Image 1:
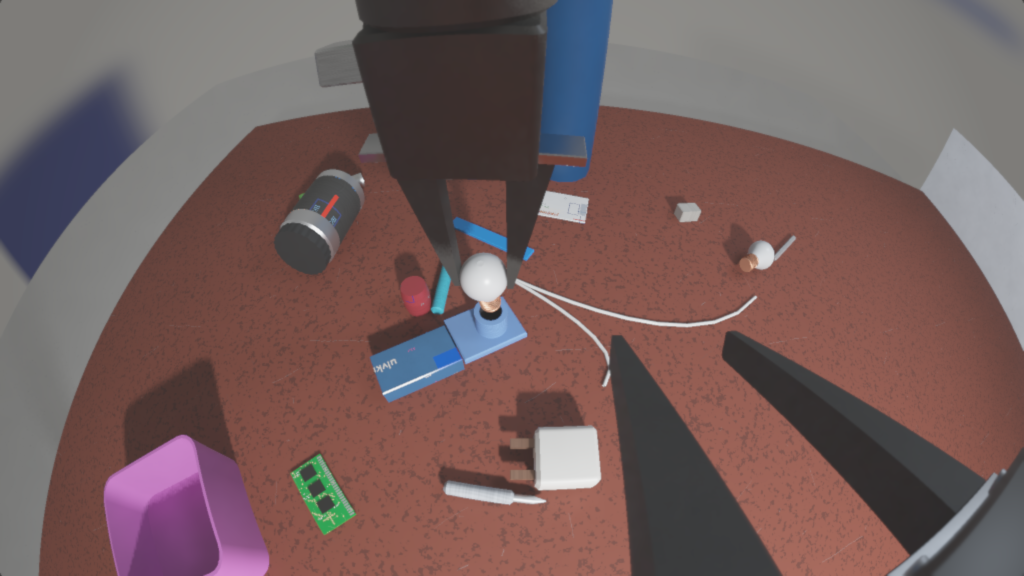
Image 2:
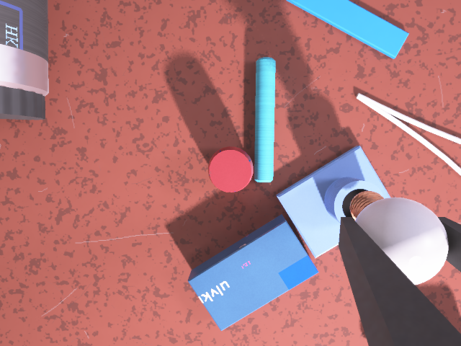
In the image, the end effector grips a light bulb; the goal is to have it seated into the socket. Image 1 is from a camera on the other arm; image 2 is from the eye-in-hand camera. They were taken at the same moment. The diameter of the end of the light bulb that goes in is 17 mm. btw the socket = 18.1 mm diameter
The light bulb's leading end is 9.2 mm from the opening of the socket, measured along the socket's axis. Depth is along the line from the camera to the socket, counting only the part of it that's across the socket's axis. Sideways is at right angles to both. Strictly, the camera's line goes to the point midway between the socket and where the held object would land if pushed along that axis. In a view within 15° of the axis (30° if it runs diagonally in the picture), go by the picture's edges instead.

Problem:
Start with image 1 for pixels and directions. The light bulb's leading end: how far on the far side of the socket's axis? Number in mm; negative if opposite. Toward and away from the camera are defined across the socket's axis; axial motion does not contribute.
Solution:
2

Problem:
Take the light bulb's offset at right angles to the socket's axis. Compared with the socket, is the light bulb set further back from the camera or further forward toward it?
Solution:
Further back

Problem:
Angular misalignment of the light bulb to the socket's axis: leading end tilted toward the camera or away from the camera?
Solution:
away

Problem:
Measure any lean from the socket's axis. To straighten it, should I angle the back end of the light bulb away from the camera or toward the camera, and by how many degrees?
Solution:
Away from the camera, 9 degrees

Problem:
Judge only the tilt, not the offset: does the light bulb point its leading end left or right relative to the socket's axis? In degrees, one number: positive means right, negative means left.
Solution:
6

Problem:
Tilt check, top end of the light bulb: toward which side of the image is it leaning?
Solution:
Left
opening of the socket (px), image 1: [490, 311]
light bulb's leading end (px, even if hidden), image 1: [490, 302]
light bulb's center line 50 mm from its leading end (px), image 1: [481, 266]
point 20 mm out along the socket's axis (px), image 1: [489, 295]
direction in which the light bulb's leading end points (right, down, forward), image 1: [0.07, 0.50, 0.86]
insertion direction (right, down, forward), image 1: [-0.01, 0.63, 0.77]
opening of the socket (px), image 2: [359, 206]
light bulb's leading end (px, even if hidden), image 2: [366, 206]
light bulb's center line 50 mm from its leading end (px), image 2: [412, 257]
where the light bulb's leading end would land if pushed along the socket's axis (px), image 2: [359, 203]
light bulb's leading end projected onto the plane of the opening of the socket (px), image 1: [490, 309]

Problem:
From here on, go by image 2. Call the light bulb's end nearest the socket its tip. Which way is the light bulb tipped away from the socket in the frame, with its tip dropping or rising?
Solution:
rising
